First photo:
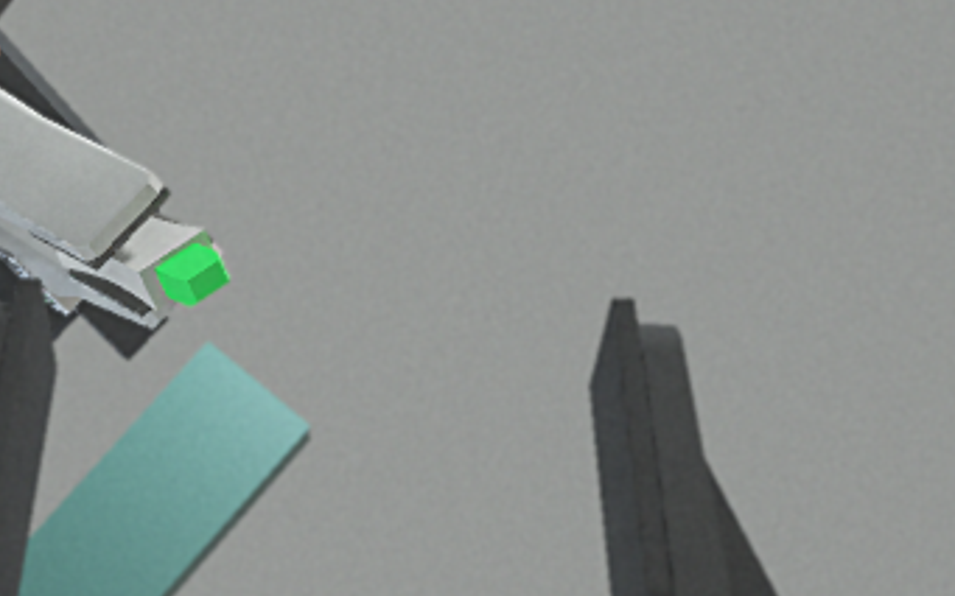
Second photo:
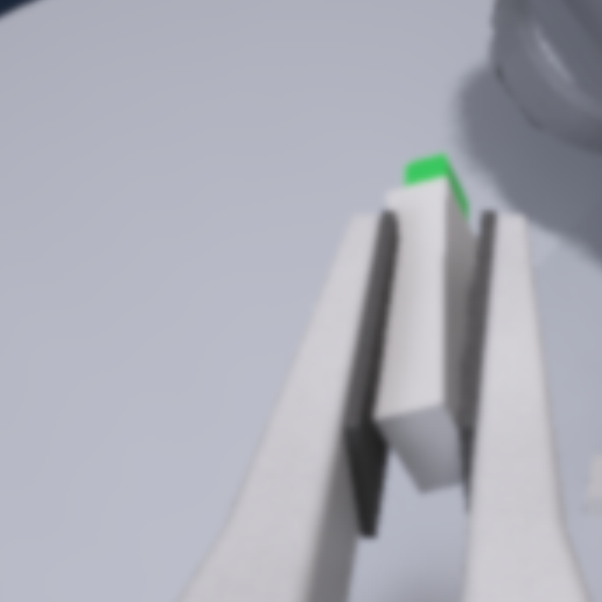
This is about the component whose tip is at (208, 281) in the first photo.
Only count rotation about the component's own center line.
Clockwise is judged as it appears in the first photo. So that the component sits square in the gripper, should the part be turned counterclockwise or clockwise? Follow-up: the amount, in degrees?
16° counterclockwise

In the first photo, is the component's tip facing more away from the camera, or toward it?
Toward

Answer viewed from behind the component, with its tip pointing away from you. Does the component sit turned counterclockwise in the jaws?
Yes
